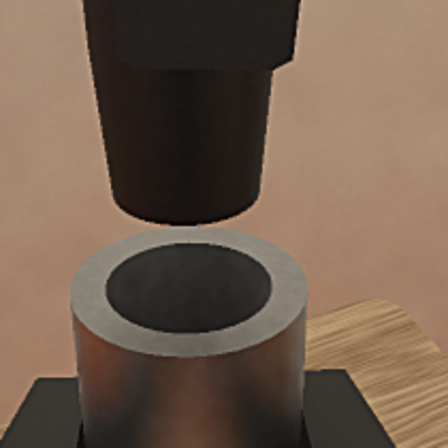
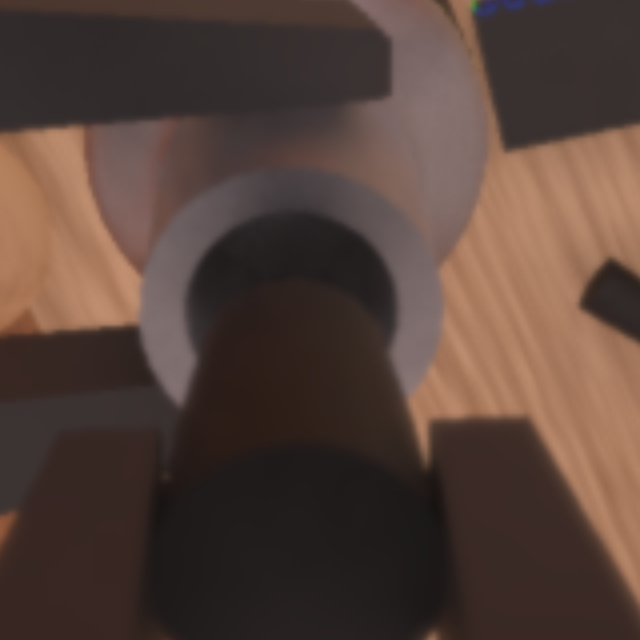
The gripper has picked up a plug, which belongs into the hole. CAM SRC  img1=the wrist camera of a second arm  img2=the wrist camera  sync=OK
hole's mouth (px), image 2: (291, 313)
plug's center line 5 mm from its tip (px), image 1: (184, 134)
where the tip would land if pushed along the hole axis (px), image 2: (291, 312)
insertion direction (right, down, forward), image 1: [0.01, 0.85, 0.52]
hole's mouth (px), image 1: (188, 285)
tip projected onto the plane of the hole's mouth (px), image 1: (188, 285)
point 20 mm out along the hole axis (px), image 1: (183, 69)
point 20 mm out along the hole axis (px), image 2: (295, 444)
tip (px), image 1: (186, 189)
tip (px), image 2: (293, 369)
